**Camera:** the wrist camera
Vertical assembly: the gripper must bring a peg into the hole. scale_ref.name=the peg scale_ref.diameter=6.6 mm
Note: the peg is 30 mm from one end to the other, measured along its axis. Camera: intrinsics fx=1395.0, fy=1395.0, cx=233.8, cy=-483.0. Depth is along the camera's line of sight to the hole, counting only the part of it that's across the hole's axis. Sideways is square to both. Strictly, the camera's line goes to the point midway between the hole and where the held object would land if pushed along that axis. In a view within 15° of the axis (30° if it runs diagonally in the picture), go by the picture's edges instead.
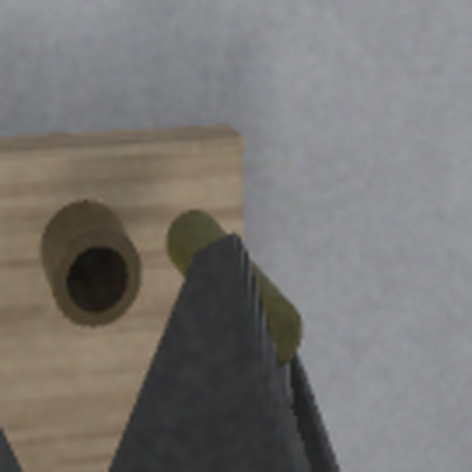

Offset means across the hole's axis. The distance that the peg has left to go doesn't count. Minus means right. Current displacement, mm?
-11.4 mm
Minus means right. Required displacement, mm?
11.4 mm
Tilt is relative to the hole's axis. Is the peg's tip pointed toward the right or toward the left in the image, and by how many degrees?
Toward the left, 2°
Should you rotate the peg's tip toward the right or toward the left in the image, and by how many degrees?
Toward the right, 2°
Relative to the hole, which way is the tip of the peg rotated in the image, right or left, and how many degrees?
Left, 2 degrees
